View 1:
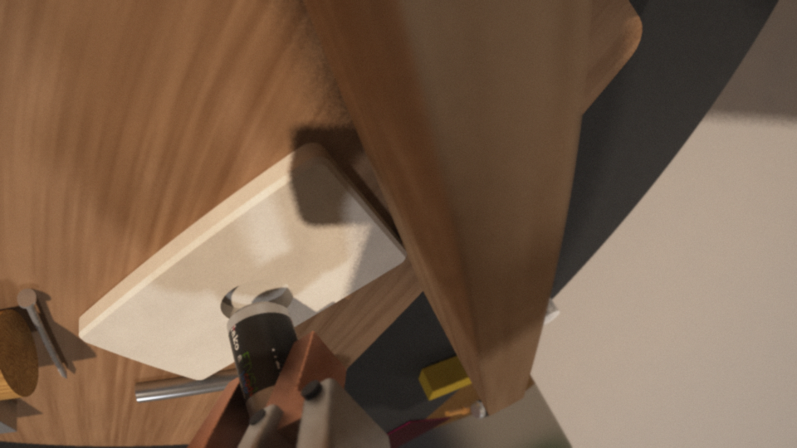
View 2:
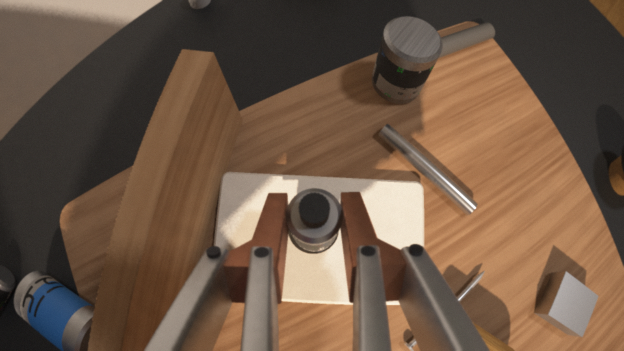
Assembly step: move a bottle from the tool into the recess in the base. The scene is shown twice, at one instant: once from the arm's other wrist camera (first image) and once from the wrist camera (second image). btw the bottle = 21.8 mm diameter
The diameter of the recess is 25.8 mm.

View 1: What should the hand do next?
It's lined up and straight, so slide it straight in.
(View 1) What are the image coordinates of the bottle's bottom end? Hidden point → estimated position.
x=257, y=316
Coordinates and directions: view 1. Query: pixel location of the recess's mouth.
x=257, y=302
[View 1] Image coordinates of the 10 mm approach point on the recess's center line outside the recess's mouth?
x=263, y=327
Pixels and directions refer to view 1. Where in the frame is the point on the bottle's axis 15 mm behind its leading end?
x=268, y=356
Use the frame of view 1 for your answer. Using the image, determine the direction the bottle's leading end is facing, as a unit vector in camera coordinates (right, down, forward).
[-0.40, -0.72, 0.57]
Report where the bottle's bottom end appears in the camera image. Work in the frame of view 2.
x=314, y=229
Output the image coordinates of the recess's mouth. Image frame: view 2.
x=313, y=228
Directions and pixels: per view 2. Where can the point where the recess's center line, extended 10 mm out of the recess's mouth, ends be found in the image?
x=313, y=225
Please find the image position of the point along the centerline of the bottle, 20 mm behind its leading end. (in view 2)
x=314, y=222
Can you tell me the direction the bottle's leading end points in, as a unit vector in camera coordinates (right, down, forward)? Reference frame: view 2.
[0.01, 0.31, 0.95]
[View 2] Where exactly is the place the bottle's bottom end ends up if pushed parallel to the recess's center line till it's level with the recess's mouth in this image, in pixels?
x=314, y=230
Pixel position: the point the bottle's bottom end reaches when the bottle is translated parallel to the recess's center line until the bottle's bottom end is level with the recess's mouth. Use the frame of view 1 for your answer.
x=253, y=302
